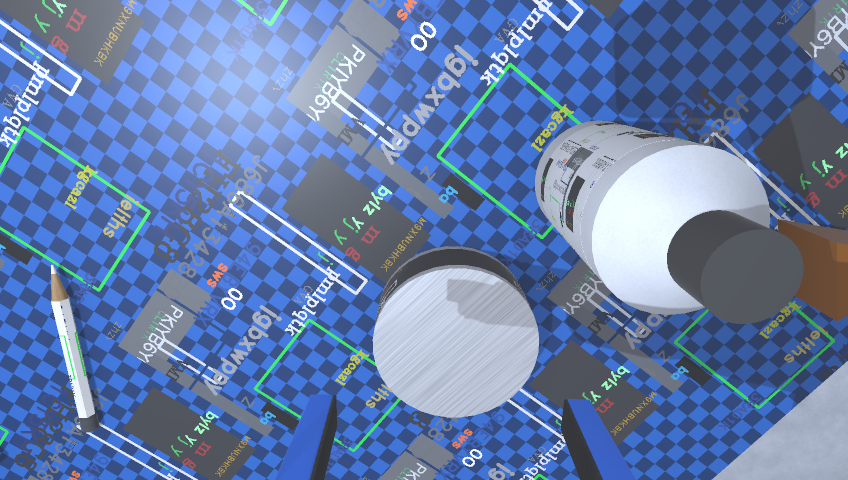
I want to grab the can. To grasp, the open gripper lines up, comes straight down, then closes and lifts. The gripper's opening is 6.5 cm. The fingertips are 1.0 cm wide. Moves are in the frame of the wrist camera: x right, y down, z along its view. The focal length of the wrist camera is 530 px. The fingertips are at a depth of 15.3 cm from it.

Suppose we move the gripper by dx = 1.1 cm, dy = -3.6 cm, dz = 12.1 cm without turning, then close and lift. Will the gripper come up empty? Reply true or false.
true
